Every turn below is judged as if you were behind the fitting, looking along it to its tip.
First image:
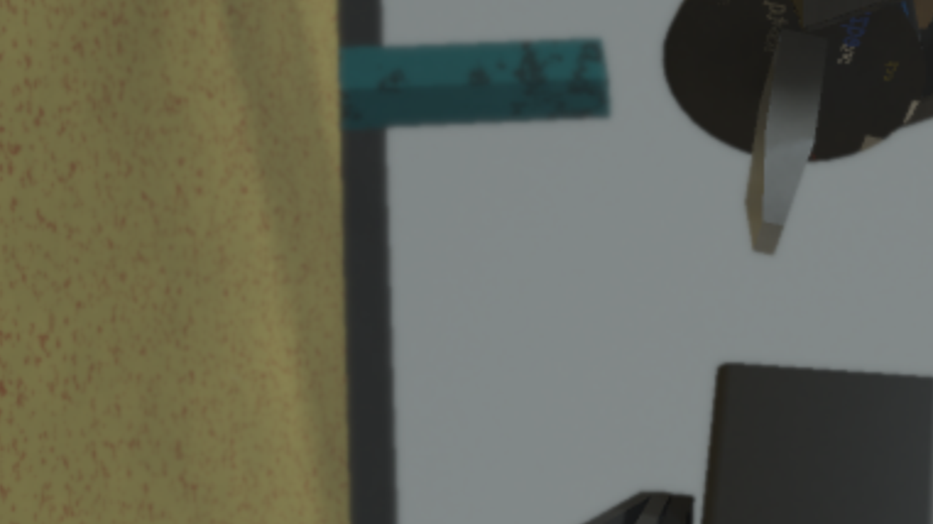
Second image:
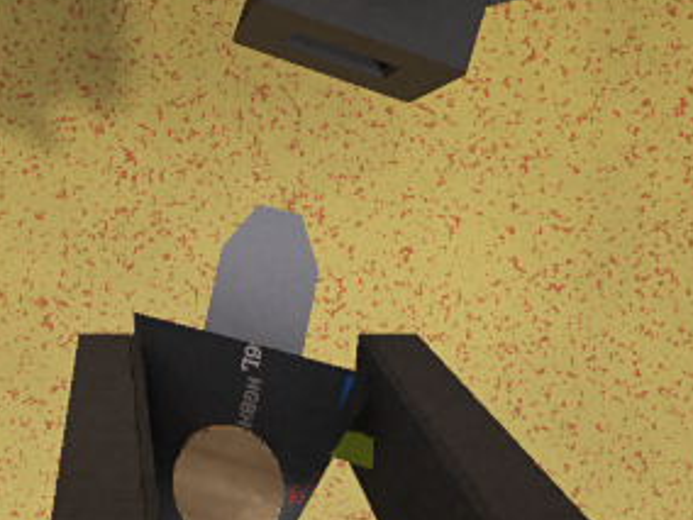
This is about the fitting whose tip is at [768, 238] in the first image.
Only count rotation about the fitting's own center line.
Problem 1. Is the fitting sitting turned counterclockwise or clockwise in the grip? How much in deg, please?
counterclockwise, 8.4°
